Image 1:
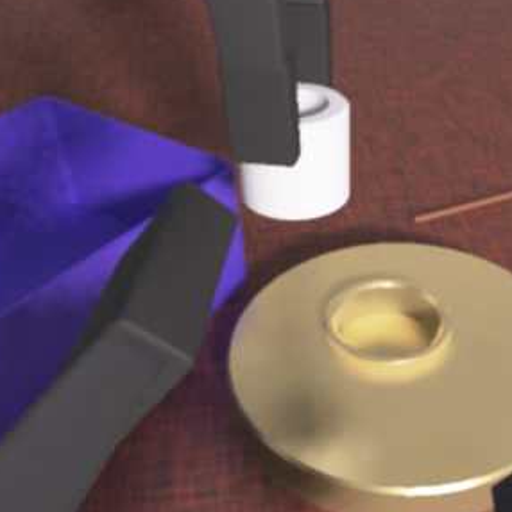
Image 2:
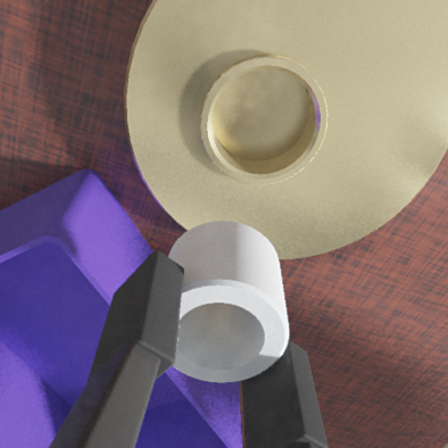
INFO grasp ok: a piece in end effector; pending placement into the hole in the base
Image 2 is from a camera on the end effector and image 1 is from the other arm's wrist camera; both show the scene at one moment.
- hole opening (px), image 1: (388, 317)
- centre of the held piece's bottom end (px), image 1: (296, 191)
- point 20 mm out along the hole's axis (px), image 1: (389, 276)
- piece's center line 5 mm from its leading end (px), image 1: (295, 178)
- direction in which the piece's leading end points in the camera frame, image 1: [-0.03, 0.81, 0.59]
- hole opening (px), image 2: (263, 126)
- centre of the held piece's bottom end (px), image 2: (223, 270)
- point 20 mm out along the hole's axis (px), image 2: (269, 145)
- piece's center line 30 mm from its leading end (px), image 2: (219, 335)
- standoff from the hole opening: 56 mm
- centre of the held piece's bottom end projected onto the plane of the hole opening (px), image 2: (220, 192)
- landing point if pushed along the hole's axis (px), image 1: (304, 317)
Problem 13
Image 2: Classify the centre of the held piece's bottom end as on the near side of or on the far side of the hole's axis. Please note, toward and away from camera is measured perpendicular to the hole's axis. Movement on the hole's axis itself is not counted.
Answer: far side
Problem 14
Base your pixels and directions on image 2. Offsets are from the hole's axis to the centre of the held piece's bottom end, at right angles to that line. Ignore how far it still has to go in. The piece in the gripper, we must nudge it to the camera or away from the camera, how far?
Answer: To the camera, 25 mm.
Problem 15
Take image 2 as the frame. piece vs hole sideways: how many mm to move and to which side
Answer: 20 mm, right
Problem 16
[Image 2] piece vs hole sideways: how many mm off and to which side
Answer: 20 mm, left
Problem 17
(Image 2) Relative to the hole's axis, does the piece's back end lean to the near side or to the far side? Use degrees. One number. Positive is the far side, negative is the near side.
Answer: -2
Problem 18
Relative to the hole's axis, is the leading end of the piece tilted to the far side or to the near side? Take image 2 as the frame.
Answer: far side
